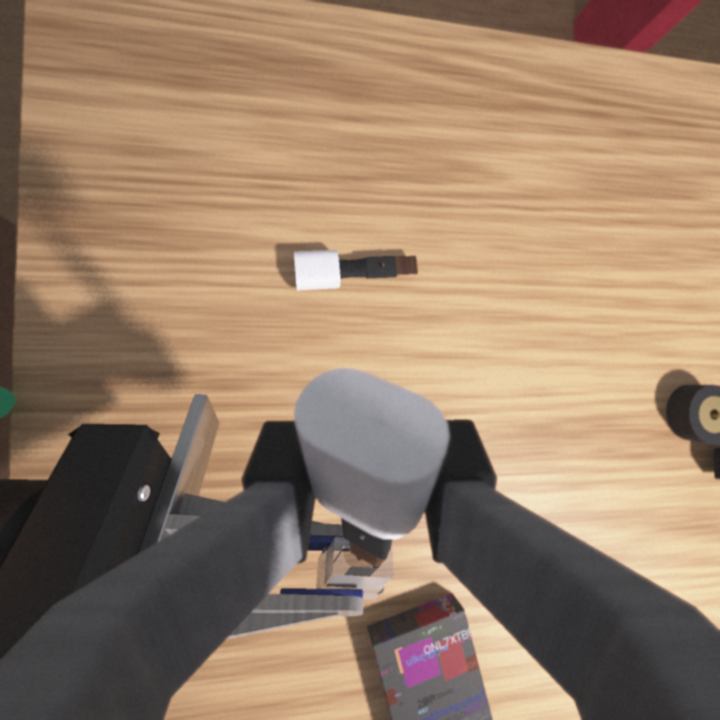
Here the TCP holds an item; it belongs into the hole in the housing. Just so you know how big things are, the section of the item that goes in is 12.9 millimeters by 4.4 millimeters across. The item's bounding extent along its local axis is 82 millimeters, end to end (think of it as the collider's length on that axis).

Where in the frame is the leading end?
(366, 553)
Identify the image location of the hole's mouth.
(363, 557)
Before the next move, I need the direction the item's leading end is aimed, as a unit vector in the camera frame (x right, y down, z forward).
[0.01, 0.64, 0.77]
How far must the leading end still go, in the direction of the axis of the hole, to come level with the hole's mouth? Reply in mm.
3.4 mm
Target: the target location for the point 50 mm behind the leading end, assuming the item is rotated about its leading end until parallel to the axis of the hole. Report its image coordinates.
(421, 489)
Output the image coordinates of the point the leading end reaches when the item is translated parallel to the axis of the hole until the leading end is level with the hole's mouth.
(363, 556)
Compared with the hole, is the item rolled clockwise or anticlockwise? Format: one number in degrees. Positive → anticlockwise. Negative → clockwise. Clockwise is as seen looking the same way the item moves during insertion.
-28
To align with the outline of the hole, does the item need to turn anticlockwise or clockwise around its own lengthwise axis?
anticlockwise
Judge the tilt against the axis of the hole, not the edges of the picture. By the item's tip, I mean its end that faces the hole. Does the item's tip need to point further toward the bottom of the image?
Yes
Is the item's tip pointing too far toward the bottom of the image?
No
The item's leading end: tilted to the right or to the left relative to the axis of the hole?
right
